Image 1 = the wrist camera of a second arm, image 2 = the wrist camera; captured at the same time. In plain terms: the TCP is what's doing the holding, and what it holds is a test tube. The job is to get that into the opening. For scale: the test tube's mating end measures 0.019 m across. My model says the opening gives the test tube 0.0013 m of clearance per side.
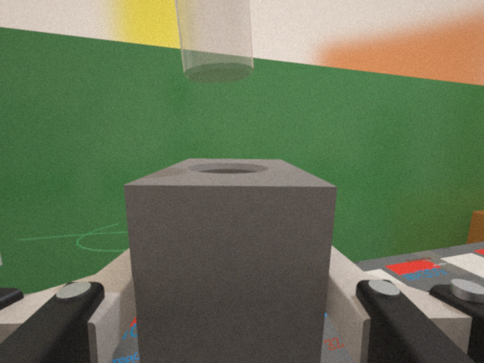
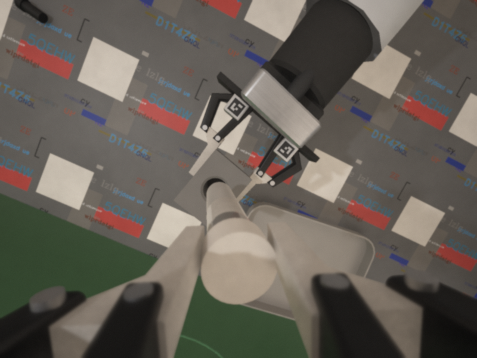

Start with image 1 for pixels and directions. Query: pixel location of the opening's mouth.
[228, 167]

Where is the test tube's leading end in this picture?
[219, 76]

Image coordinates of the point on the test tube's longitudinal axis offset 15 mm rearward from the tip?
[213, 14]

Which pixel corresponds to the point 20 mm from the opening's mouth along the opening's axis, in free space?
[228, 100]

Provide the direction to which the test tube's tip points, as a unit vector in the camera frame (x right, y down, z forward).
[0.08, 0.97, 0.23]

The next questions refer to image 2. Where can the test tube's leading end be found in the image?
[219, 194]

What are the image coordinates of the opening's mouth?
[215, 190]

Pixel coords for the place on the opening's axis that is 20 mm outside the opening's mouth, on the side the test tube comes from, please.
[213, 194]

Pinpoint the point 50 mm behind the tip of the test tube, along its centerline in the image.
[224, 214]

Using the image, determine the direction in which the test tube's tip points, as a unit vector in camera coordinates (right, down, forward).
[-0.15, -0.15, 0.98]

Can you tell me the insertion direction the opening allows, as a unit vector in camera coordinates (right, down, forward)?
[-0.05, -0.12, 0.99]

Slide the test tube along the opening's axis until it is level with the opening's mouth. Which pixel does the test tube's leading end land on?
[220, 188]

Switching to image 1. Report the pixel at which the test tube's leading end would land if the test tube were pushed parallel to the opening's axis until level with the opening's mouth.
[220, 169]

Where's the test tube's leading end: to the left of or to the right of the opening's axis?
Left

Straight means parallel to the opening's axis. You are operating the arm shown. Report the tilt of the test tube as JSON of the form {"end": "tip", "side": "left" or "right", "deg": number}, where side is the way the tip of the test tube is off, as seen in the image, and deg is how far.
{"end": "tip", "side": "right", "deg": 5}

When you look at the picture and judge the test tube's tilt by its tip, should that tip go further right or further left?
The tip should go further left.

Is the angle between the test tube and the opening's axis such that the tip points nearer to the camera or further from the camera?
Further

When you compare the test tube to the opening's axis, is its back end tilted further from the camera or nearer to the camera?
Nearer

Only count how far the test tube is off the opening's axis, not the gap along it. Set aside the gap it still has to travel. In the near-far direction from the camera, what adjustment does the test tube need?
Move it farther from the camera.

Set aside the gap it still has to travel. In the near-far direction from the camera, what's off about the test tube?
It's too near the camera.

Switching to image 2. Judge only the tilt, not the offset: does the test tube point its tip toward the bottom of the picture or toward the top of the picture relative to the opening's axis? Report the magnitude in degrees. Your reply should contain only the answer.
Up, 1 degree
